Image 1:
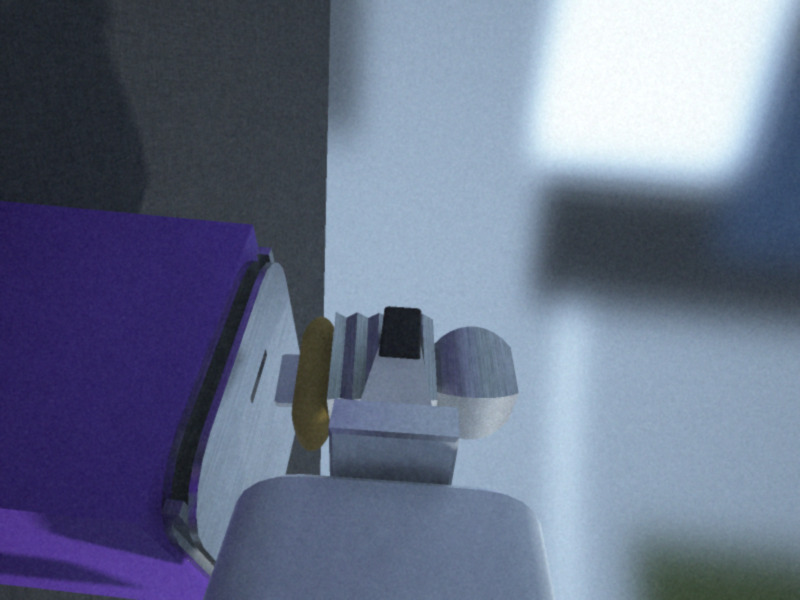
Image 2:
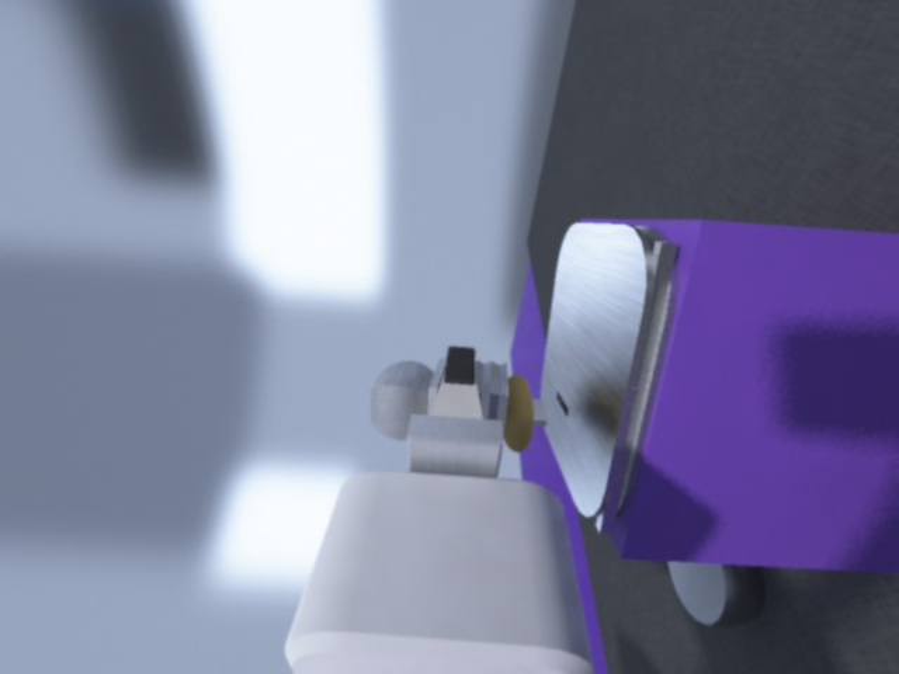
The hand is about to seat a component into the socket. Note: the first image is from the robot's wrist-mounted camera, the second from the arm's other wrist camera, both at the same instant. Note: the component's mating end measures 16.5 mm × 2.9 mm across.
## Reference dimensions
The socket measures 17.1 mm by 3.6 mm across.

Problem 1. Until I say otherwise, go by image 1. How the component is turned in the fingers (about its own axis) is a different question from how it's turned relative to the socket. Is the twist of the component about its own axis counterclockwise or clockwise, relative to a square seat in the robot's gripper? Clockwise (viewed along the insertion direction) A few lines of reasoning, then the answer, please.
Across its tip, its midline runs from x=275, y=403 to x=283, y=357
Square in the fingers, that would run from x=274, y=399 to x=283, y=361
So it's rolled about 14° counterclockwise
Final answer: counterclockwise

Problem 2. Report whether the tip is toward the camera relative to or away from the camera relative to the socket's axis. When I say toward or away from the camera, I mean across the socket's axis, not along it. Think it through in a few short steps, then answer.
Image 1: tip at x=279, y=379, socket at x=259, y=375
Image 2: tip at x=544, y=412, socket at x=562, y=403
Let g be the gap along the axis, d the offset away from image 1's camera, and s the offset downward in image 1
s ≈ 0.5 mm
In image 1 it looks 5.7 mm out along the axis: 0.96 g + 0.26 d = 5.7
In image 2 it looks 3.9 mm across the axis (down is positive): -1.0 d - 0.08 s = 3.9
Solving: g = 7.0 mm, d = -3.9 mm
Final answer: toward

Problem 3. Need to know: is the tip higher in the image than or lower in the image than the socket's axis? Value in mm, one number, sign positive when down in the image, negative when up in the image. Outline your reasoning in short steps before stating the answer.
Tip at x=279, y=379, socket at x=259, y=375
Gap along the axis ≈ 7.0 mm
Pushed straight in, it lands at x=255, y=377
Its miss has a component of 1.8 px down in the image
Scale that way ≈ 3.51 px/mm
Offset = 1.8 / 3.51 = 0.5 mm
Final answer: 0.5

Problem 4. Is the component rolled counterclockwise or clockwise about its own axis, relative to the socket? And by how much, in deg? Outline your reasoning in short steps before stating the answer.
Across its tip, its midline runs from x=275, y=403 to x=283, y=357
Matched to the socket, that would run from x=275, y=404 to x=282, y=356
So it's rolled about 2° clockwise
Final answer: 2 degrees clockwise

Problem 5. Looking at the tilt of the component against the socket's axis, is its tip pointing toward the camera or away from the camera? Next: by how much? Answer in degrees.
3 degrees toward

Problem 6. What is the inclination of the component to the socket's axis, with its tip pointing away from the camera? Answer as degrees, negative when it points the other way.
-3

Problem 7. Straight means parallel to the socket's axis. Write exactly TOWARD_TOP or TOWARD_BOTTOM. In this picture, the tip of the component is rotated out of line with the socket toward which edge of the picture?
TOWARD_BOTTOM

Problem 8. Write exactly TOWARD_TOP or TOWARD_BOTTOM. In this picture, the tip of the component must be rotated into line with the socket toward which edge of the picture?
TOWARD_TOP

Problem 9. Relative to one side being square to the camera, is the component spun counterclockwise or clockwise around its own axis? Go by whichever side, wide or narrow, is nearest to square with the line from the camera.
clockwise
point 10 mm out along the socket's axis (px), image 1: x=292, y=379
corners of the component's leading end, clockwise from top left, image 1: x=282, y=354, x=283, y=359, x=275, y=406, x=274, y=400
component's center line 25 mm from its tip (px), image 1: x=366, y=381
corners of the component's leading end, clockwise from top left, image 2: x=543, y=400, x=547, y=420, x=546, y=426, x=542, y=406
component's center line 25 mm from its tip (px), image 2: x=480, y=406
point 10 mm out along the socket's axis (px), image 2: x=536, y=402
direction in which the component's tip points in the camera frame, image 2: [0.99, 0.09, -0.07]
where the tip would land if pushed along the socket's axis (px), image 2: x=562, y=413

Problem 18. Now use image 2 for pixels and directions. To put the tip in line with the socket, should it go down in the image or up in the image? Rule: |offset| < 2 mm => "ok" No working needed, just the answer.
up

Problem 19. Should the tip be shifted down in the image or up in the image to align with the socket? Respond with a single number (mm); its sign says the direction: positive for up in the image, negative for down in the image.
3.9
